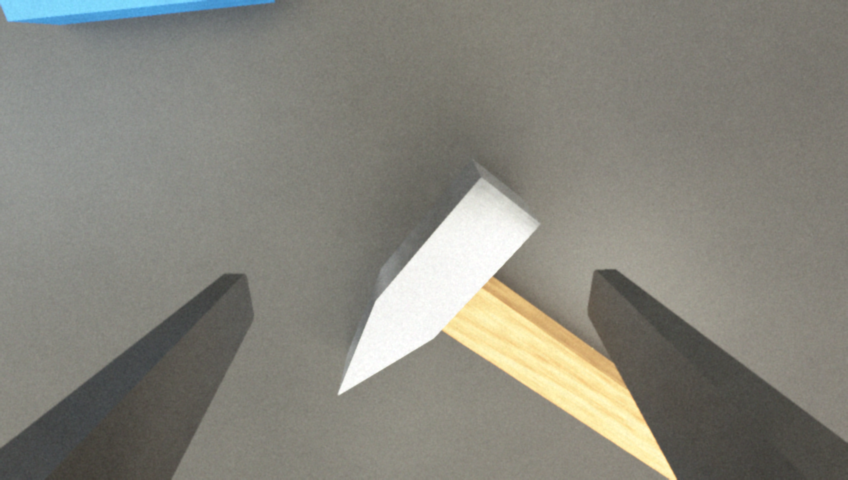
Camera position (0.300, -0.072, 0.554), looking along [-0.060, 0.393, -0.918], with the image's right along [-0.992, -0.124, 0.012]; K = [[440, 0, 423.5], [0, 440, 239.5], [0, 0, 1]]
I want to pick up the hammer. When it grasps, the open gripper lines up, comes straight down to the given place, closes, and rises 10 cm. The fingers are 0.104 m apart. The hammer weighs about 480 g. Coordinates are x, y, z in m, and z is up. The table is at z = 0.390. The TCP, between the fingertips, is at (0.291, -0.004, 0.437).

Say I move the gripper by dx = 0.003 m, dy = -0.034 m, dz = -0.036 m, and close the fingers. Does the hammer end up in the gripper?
No.

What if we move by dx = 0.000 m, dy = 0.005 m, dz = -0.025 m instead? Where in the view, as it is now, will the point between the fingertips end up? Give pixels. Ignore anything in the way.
(418, 270)
